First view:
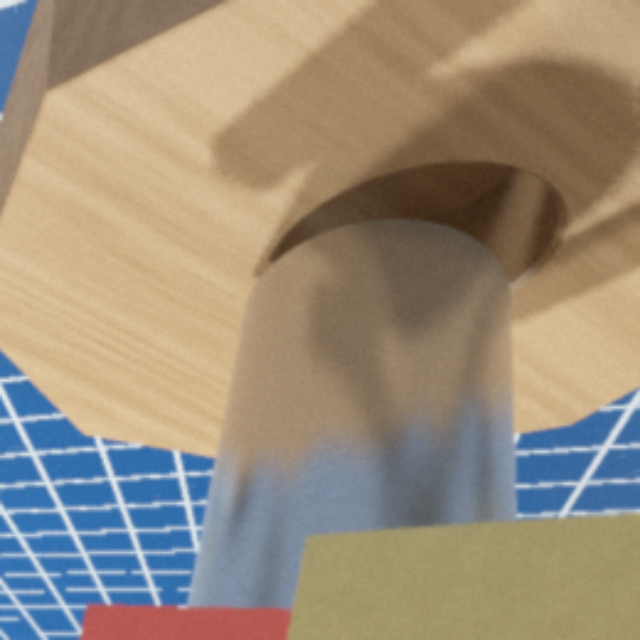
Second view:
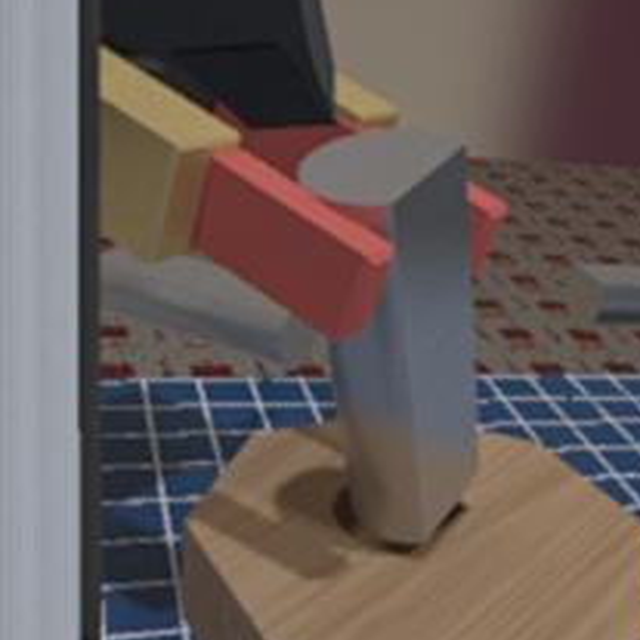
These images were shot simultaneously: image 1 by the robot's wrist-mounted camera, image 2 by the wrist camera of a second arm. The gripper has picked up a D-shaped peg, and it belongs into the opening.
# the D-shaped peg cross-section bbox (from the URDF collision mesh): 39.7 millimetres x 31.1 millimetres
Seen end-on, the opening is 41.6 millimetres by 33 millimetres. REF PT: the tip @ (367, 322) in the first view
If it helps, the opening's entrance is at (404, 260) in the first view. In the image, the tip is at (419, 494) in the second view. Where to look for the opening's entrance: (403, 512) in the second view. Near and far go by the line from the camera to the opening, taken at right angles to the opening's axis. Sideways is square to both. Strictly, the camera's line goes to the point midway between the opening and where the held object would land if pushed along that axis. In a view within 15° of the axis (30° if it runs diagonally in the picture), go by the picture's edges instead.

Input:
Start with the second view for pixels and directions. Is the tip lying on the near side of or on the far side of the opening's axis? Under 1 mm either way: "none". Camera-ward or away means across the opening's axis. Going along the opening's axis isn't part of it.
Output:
Near side
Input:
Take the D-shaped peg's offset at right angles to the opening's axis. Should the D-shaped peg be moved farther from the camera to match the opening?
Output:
Yes
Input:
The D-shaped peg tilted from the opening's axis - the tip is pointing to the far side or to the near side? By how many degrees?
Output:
Far side, 12°
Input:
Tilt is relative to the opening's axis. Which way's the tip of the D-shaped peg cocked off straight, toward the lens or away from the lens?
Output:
Away
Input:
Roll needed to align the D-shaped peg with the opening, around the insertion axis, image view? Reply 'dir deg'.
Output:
cw 5
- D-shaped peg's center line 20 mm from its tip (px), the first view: (359, 406)
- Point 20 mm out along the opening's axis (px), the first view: (411, 361)
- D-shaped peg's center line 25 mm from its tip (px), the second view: (412, 428)
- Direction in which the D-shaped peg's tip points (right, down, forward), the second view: [0.07, 0.76, 0.64]
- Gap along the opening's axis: 10.4 mm
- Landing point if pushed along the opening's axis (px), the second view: (414, 522)
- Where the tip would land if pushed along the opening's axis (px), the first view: (364, 272)
